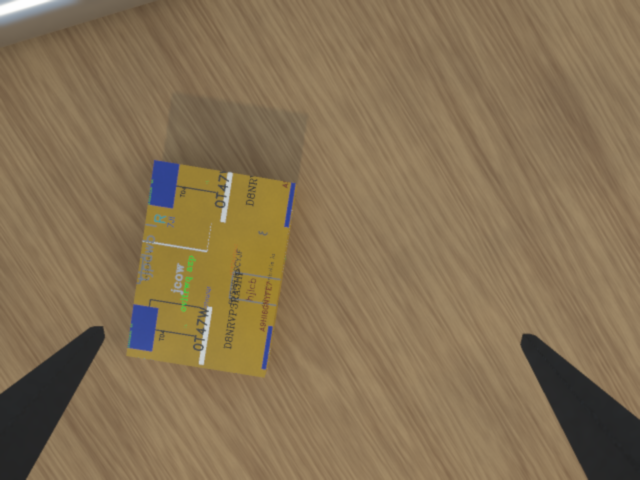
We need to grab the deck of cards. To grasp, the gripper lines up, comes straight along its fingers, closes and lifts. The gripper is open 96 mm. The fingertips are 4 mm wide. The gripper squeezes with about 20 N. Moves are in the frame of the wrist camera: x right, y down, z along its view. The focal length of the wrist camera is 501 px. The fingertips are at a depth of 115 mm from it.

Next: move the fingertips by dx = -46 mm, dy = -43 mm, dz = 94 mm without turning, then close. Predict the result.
The fingers miss it, and close on air.
